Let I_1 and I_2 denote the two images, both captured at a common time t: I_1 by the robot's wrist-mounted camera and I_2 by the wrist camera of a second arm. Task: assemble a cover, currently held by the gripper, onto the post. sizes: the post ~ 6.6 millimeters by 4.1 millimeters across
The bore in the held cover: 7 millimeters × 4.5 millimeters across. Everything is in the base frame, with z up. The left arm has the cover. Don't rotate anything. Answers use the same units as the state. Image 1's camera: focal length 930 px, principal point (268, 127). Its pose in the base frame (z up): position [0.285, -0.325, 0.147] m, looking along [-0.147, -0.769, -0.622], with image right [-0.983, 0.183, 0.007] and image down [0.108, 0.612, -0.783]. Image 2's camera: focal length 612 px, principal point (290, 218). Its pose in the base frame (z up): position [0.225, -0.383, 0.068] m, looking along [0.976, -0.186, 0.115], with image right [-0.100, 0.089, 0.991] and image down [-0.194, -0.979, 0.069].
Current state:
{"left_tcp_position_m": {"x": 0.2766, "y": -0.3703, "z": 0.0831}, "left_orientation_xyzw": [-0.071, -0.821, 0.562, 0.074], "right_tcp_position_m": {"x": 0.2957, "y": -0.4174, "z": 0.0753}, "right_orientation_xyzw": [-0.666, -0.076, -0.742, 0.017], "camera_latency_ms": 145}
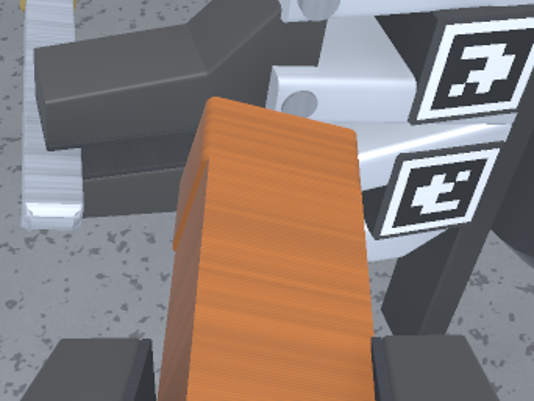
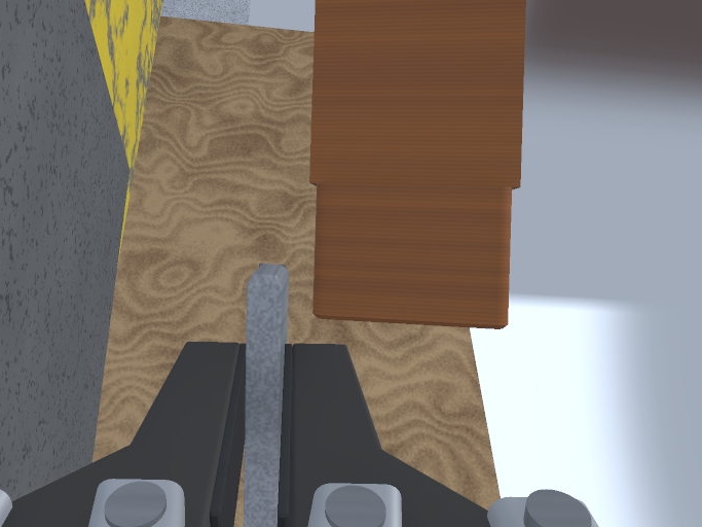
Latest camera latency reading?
145 ms
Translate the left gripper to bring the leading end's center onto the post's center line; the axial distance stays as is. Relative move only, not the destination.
{"x": 0.0235, "y": -0.0006, "z": -0.0095}
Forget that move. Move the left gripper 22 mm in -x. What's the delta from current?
{"x": -0.0220, "y": 0.0000, "z": 0.0000}
